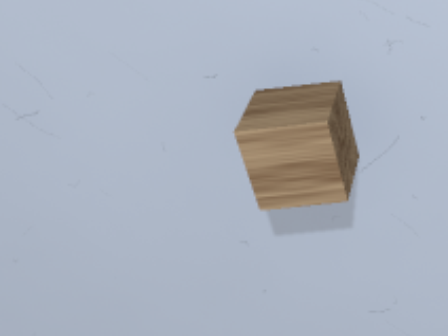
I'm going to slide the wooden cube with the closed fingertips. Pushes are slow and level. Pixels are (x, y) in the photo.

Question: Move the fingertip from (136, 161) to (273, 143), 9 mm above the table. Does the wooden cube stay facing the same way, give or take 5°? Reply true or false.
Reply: true
